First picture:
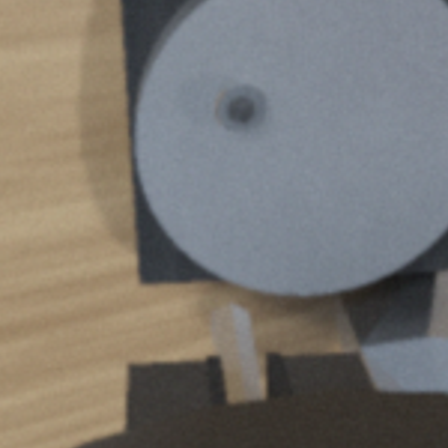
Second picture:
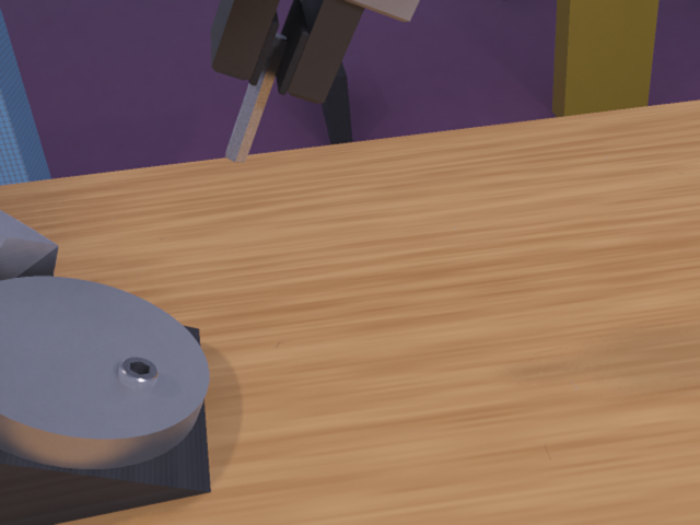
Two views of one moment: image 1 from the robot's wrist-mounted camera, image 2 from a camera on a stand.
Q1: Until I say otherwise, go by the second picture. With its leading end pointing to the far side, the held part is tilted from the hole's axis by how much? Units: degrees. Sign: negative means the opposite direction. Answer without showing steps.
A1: 0

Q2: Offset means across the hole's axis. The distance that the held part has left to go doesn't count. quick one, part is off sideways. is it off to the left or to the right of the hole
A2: to the right

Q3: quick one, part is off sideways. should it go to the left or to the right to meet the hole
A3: to the left

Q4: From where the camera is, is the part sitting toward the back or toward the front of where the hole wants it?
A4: back

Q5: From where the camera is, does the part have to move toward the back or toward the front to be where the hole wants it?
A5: front

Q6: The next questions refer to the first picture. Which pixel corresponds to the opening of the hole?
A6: (241, 110)

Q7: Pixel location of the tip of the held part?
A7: (229, 319)

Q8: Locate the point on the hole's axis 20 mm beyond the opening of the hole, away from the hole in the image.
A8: (250, 148)

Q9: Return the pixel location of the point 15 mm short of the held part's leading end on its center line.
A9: (237, 377)

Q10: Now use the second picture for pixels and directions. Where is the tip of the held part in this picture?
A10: (235, 158)

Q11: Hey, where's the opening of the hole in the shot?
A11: (140, 368)

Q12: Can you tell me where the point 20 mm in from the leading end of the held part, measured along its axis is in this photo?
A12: (258, 90)

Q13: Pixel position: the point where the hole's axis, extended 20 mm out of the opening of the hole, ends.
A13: (158, 312)

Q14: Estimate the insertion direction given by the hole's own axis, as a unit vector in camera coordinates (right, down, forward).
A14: [-0.36, 0.84, 0.41]

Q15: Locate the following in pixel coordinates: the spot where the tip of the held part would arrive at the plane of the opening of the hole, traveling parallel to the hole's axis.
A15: (166, 358)

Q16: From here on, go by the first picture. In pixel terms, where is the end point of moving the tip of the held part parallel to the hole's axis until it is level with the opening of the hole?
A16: (204, 144)

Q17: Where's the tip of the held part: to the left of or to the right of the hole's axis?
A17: Left

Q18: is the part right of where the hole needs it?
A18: no
